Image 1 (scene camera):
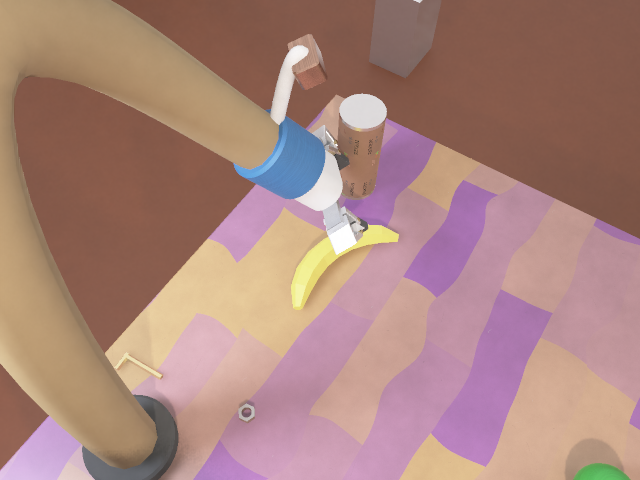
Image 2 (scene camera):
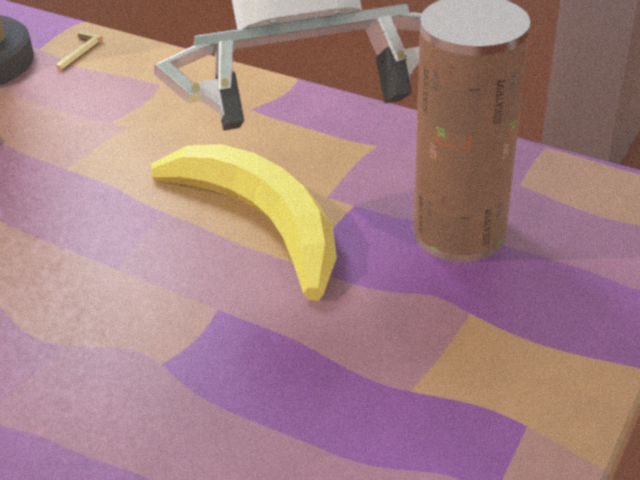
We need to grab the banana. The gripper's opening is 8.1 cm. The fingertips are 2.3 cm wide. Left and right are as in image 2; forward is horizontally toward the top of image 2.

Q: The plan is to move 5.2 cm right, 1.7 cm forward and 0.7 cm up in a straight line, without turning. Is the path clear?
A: No.
